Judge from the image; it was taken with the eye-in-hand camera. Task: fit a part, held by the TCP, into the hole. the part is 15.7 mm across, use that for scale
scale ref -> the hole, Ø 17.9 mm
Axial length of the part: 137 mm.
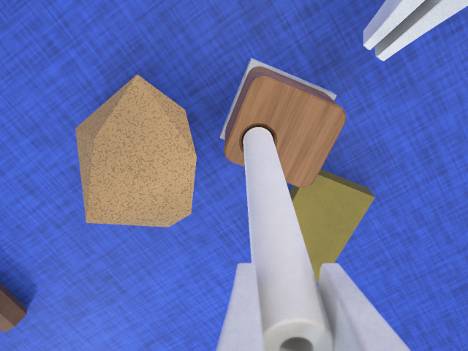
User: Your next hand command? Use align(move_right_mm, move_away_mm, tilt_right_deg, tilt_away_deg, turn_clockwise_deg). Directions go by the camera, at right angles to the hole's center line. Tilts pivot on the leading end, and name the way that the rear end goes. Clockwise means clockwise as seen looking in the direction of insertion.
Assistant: align(0.1, 0.5, 0, 0, 0)
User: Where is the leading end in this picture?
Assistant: (258, 141)
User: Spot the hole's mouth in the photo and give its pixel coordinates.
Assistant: (258, 141)
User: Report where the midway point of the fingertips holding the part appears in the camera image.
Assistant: (285, 291)
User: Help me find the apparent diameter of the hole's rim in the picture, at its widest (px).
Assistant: 34 px
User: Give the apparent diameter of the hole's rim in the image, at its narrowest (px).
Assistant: 32 px
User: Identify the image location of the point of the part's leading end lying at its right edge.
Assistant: (272, 138)
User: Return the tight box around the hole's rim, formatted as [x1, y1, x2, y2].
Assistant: [241, 125, 275, 157]
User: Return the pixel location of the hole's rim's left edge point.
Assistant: (241, 144)
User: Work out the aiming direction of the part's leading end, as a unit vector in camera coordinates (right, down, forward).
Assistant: [0.00, -0.39, 0.92]
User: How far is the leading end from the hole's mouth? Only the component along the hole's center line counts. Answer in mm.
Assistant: 1 mm
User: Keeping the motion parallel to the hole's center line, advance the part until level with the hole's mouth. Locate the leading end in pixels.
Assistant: (257, 140)
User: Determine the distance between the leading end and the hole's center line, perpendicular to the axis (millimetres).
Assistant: 1 mm
